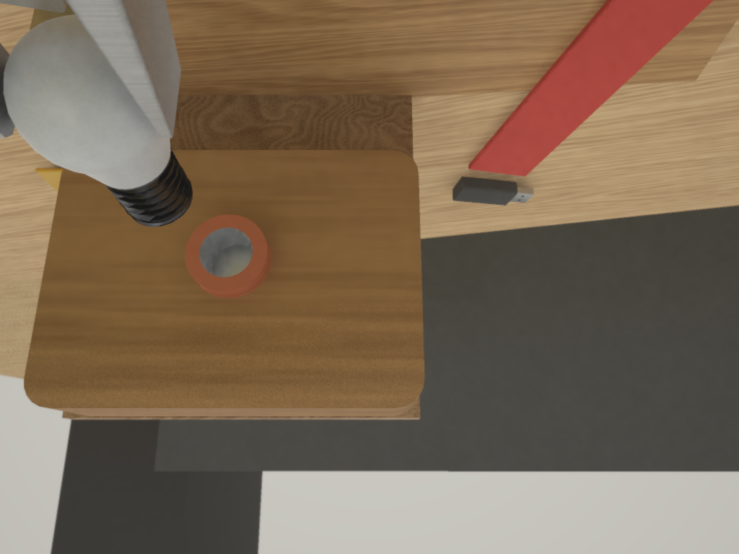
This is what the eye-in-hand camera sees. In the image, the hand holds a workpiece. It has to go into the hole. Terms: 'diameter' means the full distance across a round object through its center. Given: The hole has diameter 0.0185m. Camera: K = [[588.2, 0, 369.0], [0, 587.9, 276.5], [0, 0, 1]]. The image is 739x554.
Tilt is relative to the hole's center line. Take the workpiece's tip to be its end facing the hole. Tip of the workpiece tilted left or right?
Right
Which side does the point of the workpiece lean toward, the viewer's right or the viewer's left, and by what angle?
The viewer's right, 3°
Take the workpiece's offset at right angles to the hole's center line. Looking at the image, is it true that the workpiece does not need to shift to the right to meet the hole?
No
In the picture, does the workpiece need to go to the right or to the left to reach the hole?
It needs to go to the right.
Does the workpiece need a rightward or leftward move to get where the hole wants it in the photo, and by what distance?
Rightward, 2 mm
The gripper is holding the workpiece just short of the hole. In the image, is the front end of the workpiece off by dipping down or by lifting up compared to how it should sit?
down
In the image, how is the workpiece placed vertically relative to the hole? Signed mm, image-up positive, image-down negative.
-9 mm
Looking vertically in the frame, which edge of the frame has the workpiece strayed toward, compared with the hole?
The bottom edge
